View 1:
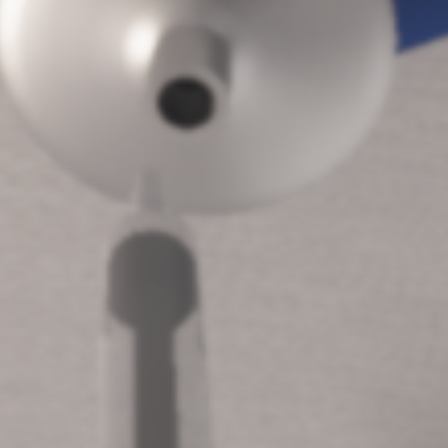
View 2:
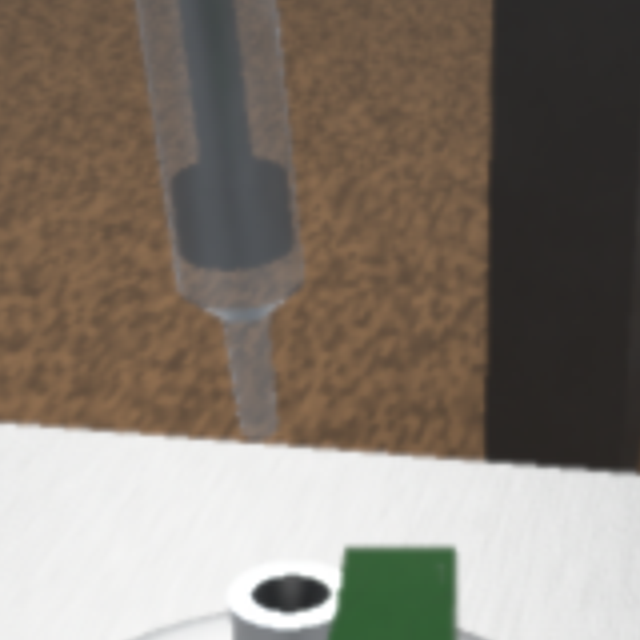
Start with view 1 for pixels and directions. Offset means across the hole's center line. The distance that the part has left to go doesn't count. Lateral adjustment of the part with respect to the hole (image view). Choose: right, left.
Right
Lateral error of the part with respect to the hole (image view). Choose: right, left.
Left
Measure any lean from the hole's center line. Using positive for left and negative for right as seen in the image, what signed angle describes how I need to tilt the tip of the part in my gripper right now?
-6°
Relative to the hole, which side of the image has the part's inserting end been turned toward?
Left
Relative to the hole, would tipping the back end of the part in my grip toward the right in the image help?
No
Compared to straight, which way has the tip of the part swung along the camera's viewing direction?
Toward the camera
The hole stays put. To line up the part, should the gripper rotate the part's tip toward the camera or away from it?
Rotate the tip 2° away from the camera.
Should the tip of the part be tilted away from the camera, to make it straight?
Yes
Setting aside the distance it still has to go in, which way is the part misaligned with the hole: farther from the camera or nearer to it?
Farther
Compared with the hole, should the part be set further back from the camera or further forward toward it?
Further forward
